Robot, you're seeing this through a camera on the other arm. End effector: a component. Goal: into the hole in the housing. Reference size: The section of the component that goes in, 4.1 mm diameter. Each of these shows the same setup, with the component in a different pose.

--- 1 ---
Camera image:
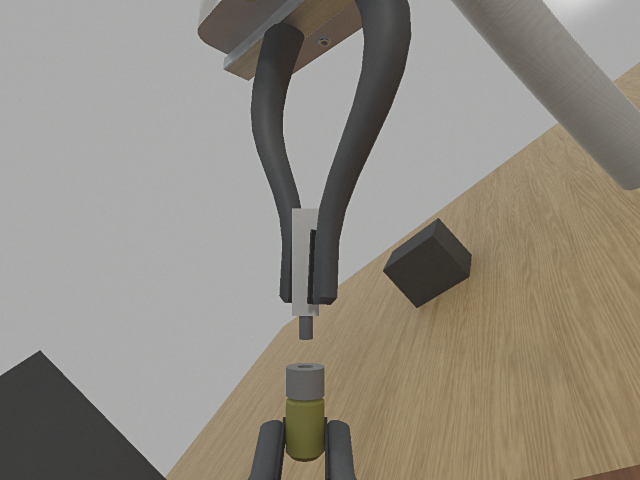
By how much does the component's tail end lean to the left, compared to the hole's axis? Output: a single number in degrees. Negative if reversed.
0
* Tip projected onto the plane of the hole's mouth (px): x=305, y=366

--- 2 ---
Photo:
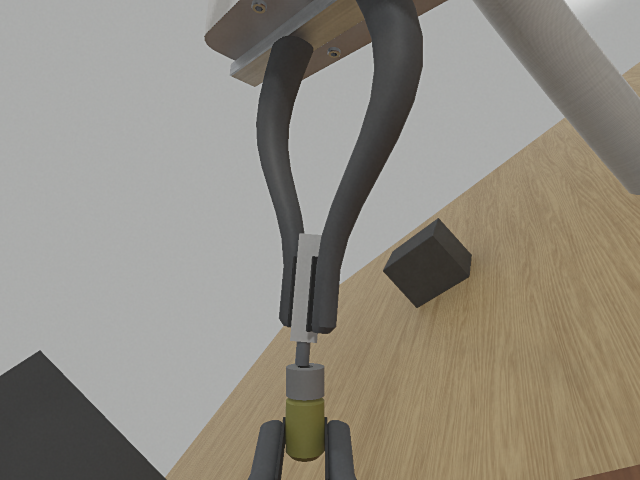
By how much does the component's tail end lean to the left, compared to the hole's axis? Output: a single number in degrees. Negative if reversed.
-5
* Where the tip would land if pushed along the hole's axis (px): x=301, y=365

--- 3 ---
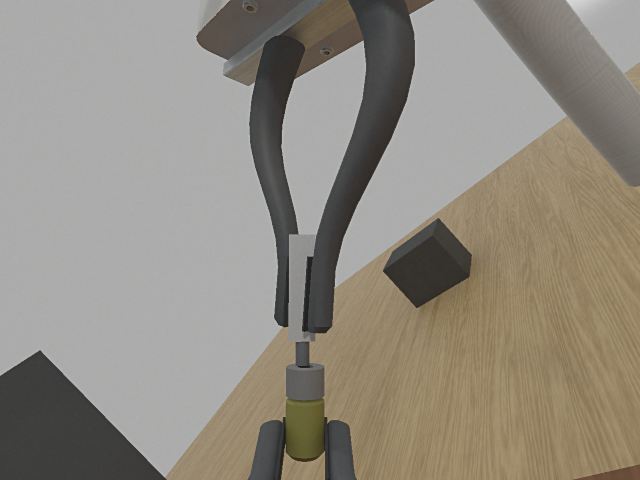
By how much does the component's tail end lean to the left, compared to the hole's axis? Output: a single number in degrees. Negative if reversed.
0
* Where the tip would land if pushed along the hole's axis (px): x=302, y=366

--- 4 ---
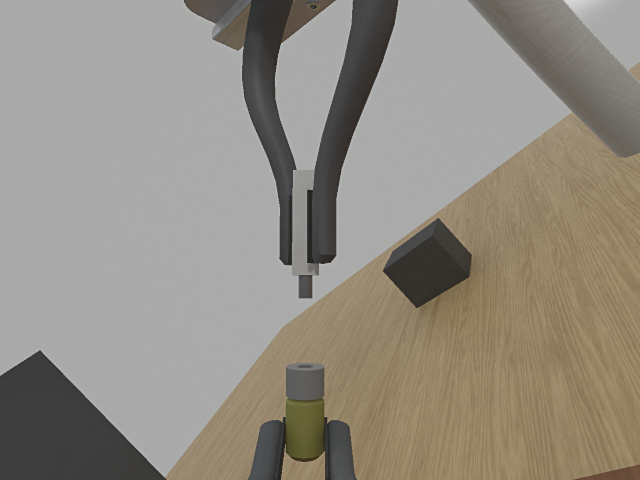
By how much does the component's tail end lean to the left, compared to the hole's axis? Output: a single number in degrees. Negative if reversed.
0
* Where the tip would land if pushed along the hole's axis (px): x=305, y=366

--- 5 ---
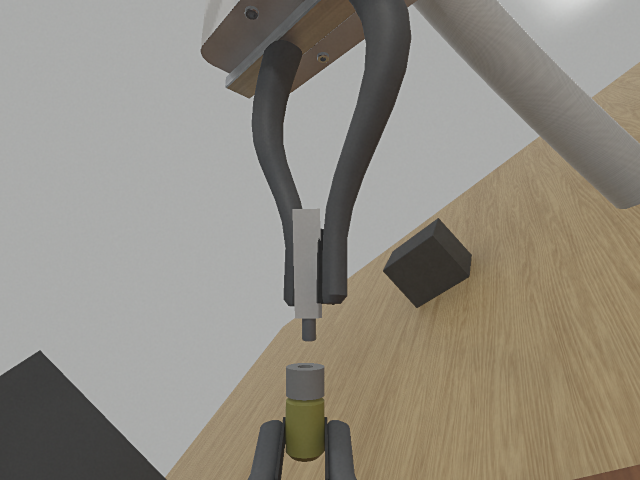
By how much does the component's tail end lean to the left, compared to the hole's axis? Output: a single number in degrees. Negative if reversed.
1
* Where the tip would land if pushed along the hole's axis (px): x=309, y=365
